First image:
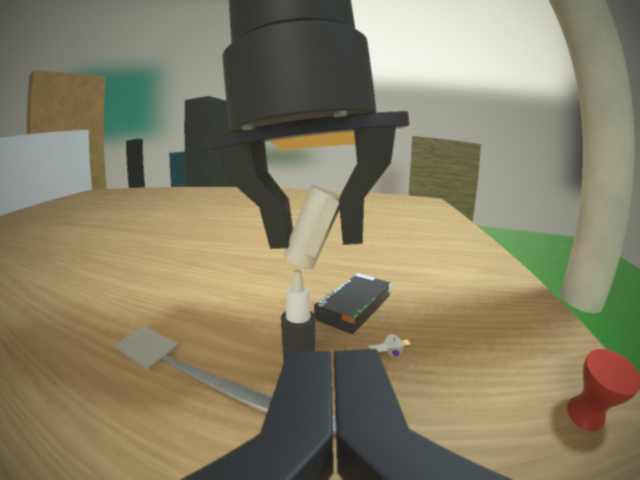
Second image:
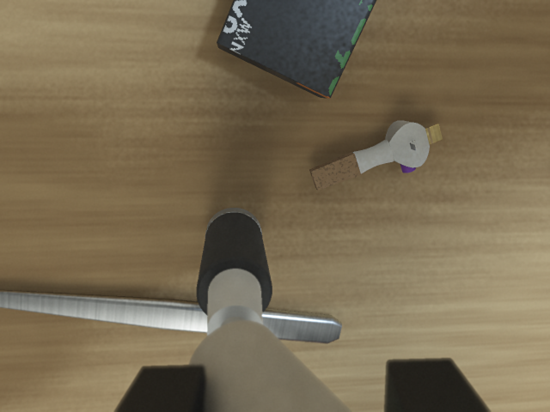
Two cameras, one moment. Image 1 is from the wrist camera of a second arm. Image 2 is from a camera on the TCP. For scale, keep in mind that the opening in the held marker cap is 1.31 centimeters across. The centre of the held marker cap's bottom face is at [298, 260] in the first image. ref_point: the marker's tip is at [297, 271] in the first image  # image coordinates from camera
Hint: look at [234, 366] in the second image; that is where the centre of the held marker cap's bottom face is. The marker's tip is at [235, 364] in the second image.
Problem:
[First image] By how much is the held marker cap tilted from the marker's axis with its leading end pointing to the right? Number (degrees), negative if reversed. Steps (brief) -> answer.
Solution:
Leading end at [298, 260]
30 mm back along its center line: [323, 202]
If it were straight, that would be at [298, 198]
The difference has a component of 24.3 px to the right
At about 2.23 px/mm, that's 24.3 / 2.23 = 10.9 mm
Its back end leans asin(10.9 / 30) = 21° that way, so its leading end points to the left
Final answer: -21
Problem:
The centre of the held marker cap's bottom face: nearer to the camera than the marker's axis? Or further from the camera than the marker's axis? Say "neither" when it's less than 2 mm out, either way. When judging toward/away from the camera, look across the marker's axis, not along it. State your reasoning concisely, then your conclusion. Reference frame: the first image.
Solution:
The first image: leading end at [298, 260], marker at [297, 271]
The second image: leading end at [234, 366], marker at [235, 364]
Let g be the gap along the axis, d the offset away from the first image's camera, and s the offset to the right in the first image
s ≈ 0.6 mm
In the first image it looks 4.9 mm out along the axis: 0.91 g + 0.41 d = 4.9
In the second image it looks 0.4 mm out along the axis: 0.61 g - 0.76 d - 0.21 s = 0.4
Solving: g = 4.2 mm, d = 2.7 mm
Final answer: further
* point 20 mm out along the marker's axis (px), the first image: [297, 230]
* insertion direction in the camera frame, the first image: [-0.02, 0.95, 0.31]
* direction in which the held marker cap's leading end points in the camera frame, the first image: [-0.38, 0.89, 0.26]
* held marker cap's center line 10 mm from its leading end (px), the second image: [260, 403]
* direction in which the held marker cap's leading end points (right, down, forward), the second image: [-0.45, -0.15, 0.88]
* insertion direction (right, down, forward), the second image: [-0.11, -0.27, 0.96]
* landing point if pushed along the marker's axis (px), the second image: [234, 350]
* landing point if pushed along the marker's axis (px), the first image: [298, 268]
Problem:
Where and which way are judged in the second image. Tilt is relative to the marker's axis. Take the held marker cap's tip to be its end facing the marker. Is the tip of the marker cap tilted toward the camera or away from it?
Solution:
away
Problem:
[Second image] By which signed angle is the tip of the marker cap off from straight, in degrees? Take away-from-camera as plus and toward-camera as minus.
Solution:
+6°
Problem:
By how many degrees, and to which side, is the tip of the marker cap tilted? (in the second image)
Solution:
21° to the left
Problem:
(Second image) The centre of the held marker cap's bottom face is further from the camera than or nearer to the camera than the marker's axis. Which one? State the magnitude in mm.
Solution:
nearer, 2.8 mm
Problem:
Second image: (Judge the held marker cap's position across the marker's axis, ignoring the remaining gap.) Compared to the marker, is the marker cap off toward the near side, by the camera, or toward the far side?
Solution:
Toward the near side, 2.8 mm.
